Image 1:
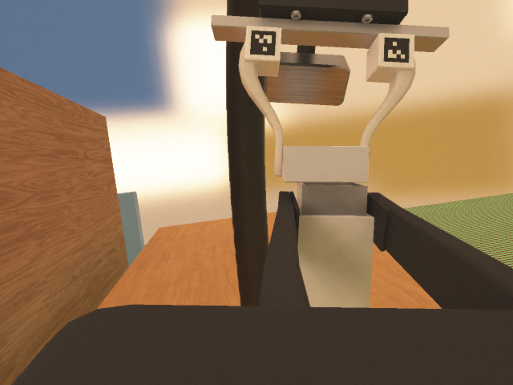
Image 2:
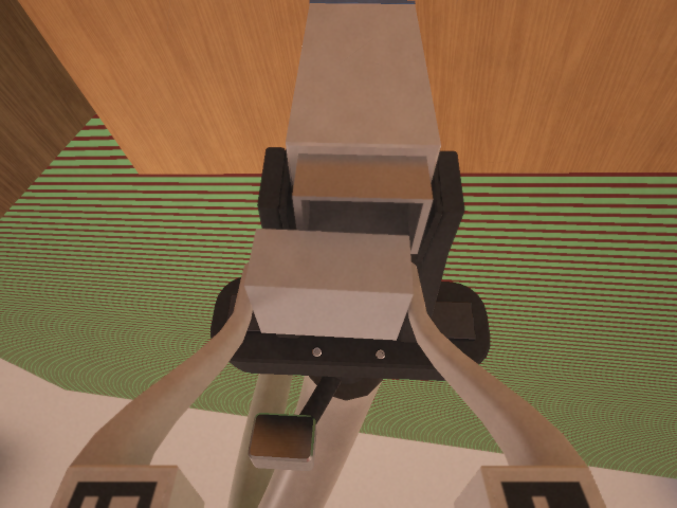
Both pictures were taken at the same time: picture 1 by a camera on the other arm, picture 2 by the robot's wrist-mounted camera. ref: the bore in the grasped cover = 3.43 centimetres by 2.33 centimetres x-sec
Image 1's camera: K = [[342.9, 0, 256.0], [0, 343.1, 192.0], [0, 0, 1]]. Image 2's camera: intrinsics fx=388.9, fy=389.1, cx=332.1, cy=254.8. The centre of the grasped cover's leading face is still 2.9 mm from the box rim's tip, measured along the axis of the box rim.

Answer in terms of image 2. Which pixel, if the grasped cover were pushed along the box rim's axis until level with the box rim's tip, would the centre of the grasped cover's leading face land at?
[332, 252]
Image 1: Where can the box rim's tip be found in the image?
[330, 183]
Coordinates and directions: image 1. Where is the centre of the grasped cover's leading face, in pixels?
[321, 179]
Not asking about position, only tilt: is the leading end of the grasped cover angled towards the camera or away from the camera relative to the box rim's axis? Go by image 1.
Away
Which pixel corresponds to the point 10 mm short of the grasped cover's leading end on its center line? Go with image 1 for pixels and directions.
[321, 159]
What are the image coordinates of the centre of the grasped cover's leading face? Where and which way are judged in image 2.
[332, 261]
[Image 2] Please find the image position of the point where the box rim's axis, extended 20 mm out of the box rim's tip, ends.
[359, 296]
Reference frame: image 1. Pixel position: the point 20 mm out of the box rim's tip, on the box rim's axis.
[331, 145]
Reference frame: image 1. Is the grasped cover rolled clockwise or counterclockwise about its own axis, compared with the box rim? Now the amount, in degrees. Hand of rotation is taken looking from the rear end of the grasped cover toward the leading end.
1 deg clockwise
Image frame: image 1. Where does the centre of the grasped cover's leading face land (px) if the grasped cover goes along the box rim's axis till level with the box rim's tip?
[320, 185]
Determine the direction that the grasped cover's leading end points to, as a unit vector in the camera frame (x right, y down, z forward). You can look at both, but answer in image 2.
[0.06, -0.83, 0.56]
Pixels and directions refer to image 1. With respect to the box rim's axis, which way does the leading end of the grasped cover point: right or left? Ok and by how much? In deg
0 deg
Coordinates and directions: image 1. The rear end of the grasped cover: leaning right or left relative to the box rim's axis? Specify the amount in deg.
0 deg
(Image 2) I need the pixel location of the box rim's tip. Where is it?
[360, 227]
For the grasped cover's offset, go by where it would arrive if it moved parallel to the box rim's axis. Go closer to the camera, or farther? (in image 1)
Farther.
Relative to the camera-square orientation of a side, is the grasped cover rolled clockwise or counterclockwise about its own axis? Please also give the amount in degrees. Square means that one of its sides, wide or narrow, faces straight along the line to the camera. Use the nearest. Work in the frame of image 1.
10 deg counterclockwise
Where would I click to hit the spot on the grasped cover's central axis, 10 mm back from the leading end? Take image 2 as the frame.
[329, 293]
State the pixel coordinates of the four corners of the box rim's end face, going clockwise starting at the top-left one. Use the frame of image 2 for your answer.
[292, 195], [433, 199], [417, 254], [299, 250]
